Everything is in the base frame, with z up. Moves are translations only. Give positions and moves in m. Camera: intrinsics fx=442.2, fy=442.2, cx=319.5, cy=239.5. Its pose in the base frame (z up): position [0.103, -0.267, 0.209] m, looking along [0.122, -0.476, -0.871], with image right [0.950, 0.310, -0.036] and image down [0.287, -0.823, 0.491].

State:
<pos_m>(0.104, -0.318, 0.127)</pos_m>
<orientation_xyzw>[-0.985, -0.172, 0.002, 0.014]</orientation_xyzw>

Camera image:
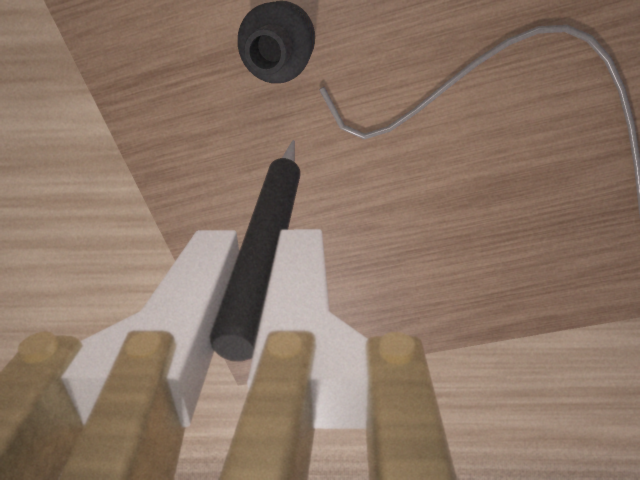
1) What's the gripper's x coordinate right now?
0.104
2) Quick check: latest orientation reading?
[-0.985, -0.172, 0.002, 0.014]
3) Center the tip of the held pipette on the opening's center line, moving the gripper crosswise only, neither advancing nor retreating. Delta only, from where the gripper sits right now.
(-0.017, 0.019, 0.000)
